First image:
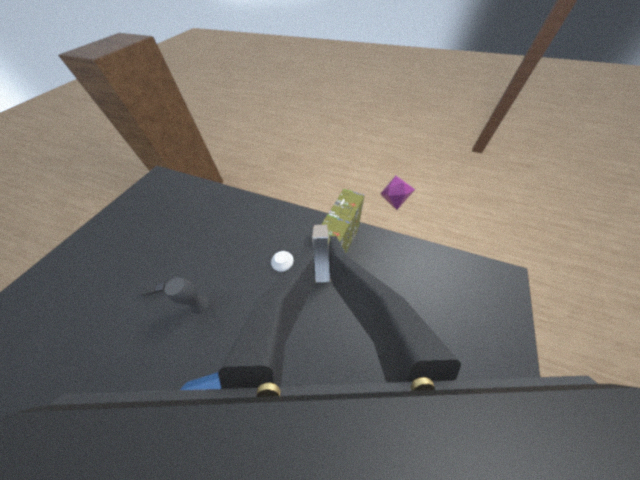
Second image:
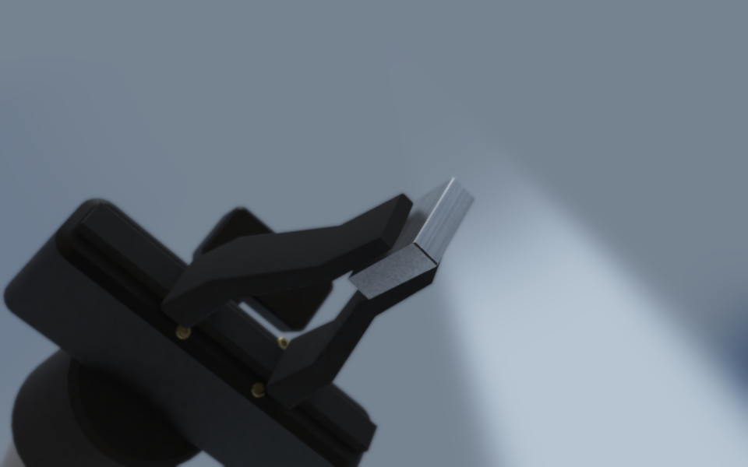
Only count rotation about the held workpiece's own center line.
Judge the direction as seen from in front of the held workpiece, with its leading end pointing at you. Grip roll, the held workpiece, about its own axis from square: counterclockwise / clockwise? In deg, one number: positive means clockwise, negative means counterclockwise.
4

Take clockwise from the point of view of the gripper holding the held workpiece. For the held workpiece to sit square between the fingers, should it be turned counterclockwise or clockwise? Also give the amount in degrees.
clockwise, 4°

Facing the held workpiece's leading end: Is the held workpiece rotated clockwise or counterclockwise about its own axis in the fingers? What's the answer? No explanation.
clockwise

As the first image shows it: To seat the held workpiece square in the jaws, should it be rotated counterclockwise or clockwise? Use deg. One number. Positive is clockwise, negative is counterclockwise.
4
